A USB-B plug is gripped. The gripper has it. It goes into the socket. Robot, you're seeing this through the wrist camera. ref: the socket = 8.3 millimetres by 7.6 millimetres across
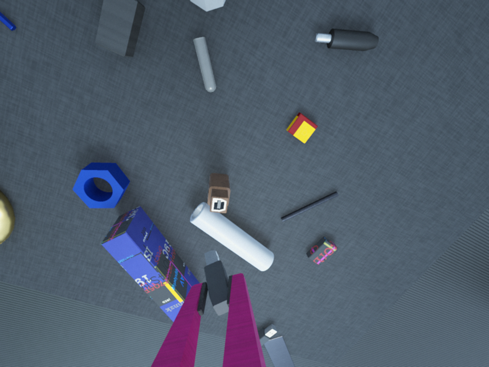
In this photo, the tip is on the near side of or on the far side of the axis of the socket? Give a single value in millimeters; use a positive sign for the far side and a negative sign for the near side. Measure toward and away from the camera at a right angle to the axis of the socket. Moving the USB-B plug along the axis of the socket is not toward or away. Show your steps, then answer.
Tip at (211, 254), socket at (219, 205)
Gap along the axis ≈ 29.5 mm
Pushed straight in, it lands at (212, 229)
Its miss has a component of 23.8 px to the far side
Scale that way ≈ 1.16 px/mm
Offset = 23.8 / 1.16 = 20.5 mm
Answer: 20.5

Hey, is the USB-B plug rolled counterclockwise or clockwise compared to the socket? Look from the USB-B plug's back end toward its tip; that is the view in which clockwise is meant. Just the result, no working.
counterclockwise

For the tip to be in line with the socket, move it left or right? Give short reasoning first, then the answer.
Tip at (211, 254), socket at (219, 205)
Gap along the axis ≈ 29.5 mm
Pushed straight in, it lands at (212, 229)
Its miss has a component of 6.8 px left
Scale that way ≈ 1.36 px/mm
Offset = 6.8 / 1.36 = 5.0 mm
Answer: right

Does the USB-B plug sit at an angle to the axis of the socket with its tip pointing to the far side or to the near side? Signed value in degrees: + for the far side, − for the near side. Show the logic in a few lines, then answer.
Tip at (211, 254)
30 mm back along its center line: (220, 292)
If it were straight, that would be at (210, 291)
The difference has a component of 2.5 px to the far side
At about 1.35 px/mm, that's 2.5 / 1.35 = 1.9 mm
Its back end leans asin(1.9 / 30) = 4° that way, so its tip points to the near side
Answer: -4

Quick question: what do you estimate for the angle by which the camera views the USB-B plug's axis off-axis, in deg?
44

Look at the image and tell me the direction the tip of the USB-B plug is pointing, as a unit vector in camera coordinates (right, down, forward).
[-0.27, -0.46, 0.85]
